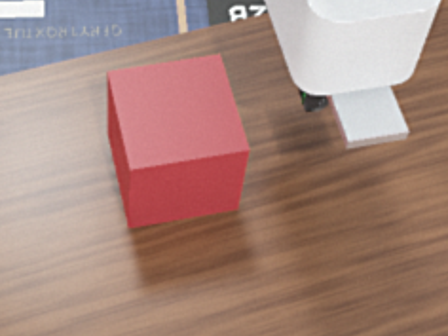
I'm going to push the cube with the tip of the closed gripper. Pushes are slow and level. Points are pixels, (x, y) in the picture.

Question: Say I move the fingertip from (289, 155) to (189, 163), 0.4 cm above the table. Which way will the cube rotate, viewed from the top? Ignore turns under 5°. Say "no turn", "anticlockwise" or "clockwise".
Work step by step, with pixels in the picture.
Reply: In the picture, it goes mostly left.
The center of mass is at (173, 141). Projected to the push's height, it's at (171, 165).
The push's line passes through the center of mass.
Pushing left, through the center of mass, slides it with almost no turn.
Answer: no turn
